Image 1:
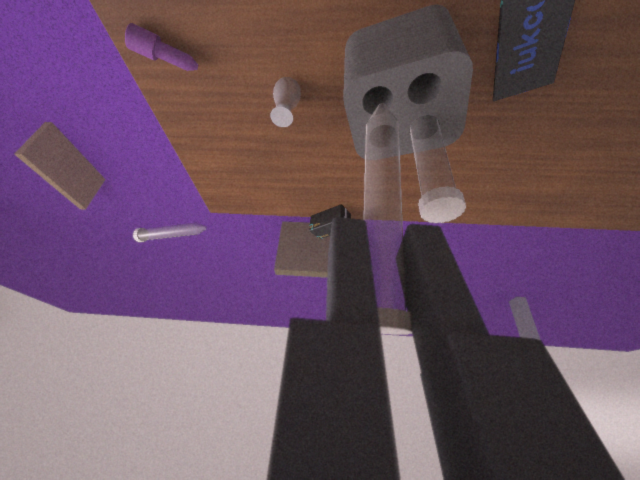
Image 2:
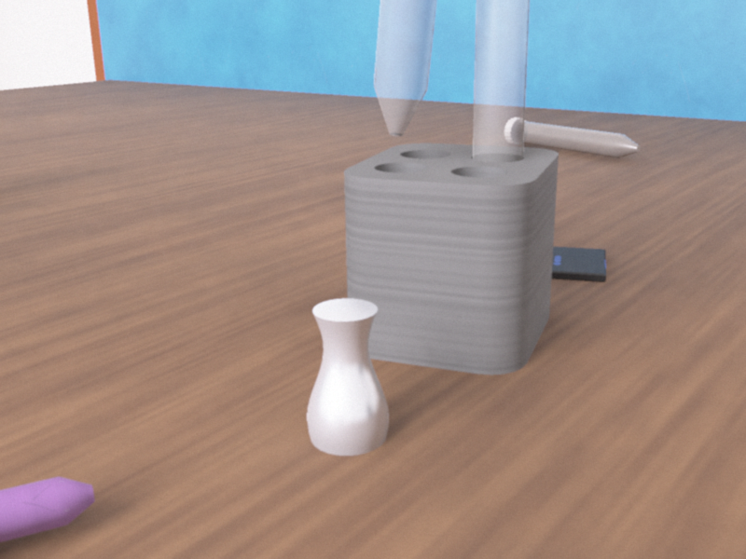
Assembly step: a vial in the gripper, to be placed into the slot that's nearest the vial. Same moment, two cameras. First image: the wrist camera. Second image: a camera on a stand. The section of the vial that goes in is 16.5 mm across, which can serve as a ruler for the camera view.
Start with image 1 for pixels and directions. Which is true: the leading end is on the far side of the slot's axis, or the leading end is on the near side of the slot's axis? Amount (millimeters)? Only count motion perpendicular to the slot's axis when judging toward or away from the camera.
2.7 mm to the near side
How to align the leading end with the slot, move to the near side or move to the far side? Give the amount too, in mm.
2.7 mm to the far side
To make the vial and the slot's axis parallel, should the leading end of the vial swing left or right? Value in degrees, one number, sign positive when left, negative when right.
3.5
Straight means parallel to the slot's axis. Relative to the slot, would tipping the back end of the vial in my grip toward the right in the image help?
Yes
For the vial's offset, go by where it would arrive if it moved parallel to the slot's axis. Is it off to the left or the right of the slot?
right
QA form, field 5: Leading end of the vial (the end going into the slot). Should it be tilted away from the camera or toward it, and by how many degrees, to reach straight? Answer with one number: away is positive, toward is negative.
7.5°
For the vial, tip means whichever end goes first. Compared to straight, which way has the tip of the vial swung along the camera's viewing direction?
Toward the camera
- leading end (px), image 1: (382, 106)
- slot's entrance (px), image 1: (377, 101)
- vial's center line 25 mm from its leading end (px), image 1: (382, 141)
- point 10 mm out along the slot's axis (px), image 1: (378, 111)
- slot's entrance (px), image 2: (401, 167)
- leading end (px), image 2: (396, 134)
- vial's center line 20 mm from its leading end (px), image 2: (402, 70)
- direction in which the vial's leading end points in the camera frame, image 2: [-0.08, 0.91, 0.42]
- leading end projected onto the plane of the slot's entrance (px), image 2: (396, 165)
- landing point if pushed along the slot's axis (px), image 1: (381, 95)
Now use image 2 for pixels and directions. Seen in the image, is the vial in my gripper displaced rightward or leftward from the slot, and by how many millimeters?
Leftward, 1.7 mm
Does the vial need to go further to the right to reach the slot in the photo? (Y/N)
Y
